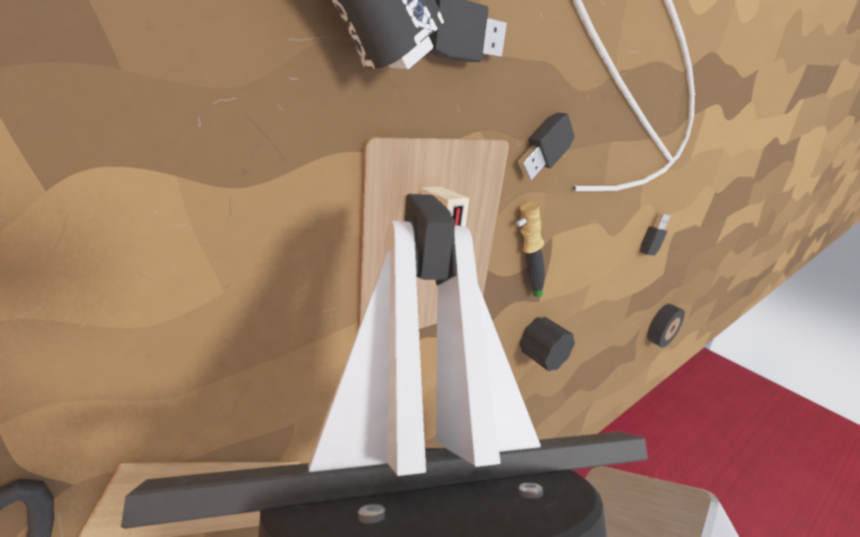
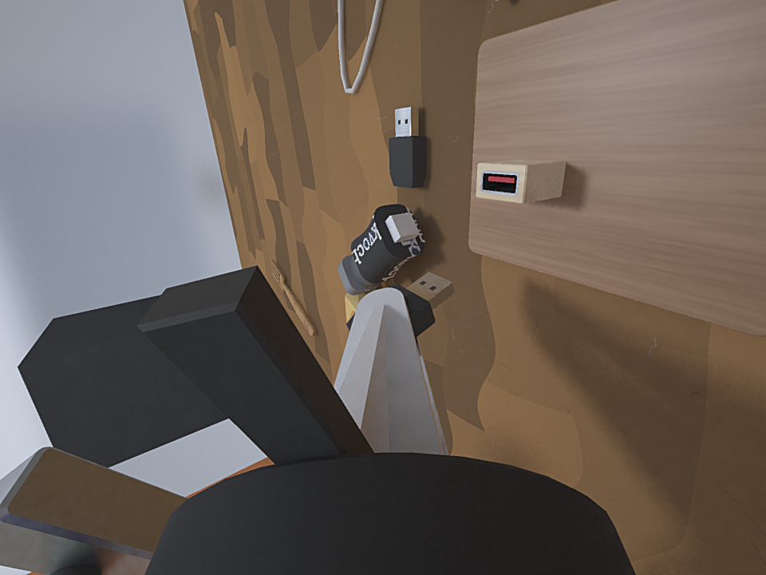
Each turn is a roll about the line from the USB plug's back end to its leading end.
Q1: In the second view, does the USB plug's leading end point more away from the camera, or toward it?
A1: Away

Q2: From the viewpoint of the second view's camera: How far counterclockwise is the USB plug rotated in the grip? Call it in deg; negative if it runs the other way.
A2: 3.4

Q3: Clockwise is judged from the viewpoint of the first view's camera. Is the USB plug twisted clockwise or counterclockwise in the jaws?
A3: Counterclockwise
